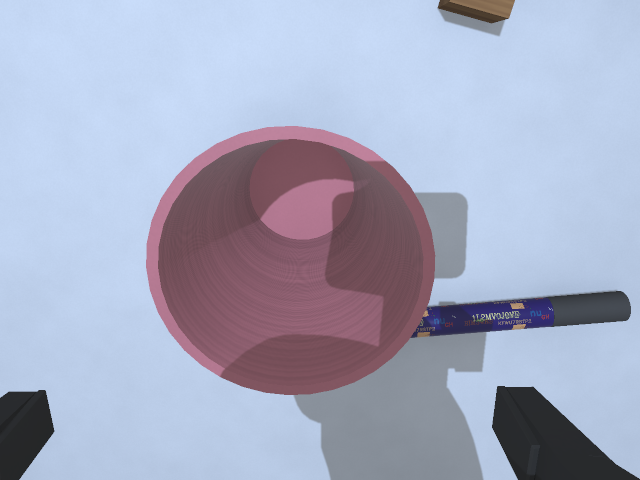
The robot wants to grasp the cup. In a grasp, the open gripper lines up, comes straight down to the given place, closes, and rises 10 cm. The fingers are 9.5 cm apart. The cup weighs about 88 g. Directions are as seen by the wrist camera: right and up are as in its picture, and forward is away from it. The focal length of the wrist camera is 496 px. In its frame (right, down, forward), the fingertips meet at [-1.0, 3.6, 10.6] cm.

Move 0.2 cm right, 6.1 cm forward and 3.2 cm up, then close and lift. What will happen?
It's held firmly, and lifts cleanly.

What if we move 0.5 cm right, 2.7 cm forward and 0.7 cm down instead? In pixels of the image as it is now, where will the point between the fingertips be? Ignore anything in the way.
[300, 401]

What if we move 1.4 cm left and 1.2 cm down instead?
[207, 463]

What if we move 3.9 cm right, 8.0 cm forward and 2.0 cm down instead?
[395, 389]

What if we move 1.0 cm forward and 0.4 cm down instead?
[277, 409]

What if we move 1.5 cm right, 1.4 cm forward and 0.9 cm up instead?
[339, 350]

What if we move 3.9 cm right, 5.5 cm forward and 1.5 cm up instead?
[408, 304]
